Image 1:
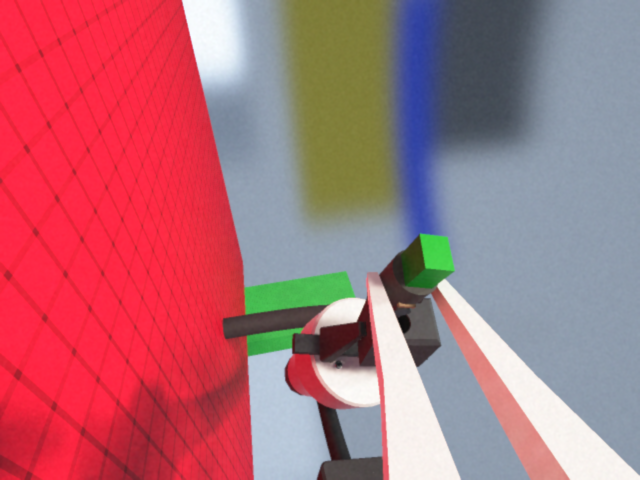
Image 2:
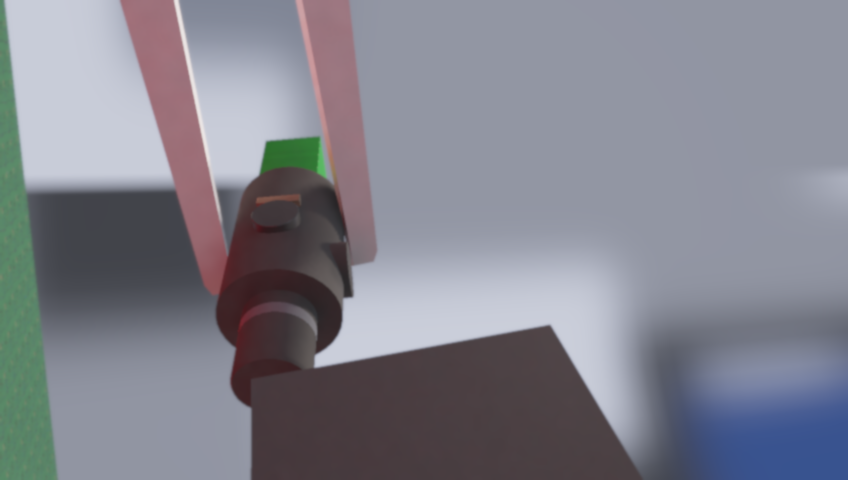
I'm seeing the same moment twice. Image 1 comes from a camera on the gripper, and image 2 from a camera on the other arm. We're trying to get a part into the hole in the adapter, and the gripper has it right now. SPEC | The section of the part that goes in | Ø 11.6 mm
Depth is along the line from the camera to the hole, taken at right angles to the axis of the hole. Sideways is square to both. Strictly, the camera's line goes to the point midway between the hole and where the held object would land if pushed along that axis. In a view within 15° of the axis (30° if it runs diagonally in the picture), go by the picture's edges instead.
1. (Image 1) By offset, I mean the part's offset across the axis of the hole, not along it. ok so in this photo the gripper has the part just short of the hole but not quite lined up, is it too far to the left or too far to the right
too far to the left
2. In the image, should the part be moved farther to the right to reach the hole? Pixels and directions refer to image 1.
Yes
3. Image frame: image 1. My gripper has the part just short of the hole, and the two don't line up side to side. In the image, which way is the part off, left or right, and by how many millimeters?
Left, 12.3 mm
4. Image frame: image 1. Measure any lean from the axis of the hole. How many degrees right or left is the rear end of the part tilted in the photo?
9° right.
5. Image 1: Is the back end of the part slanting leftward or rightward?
It slants rightward.
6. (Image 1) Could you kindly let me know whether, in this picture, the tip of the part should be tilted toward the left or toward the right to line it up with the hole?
The tip should be tilted toward the right.
